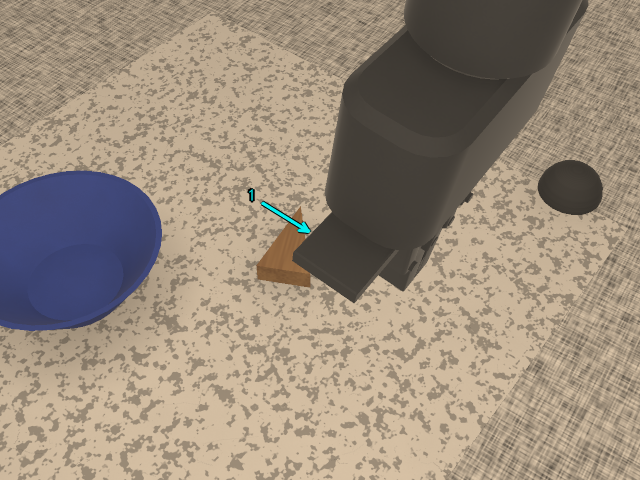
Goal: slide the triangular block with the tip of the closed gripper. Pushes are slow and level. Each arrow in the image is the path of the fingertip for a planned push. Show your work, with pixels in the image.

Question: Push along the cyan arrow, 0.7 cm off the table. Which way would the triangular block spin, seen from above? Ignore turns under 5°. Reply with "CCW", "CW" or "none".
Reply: Center of mass: [289, 254]
Path: [262, 203] to [308, 231]
Looking along the push, its line passes 2.3 cm left of the center of mass.
Pushing on the left turns it clockwise.
Answer: CW
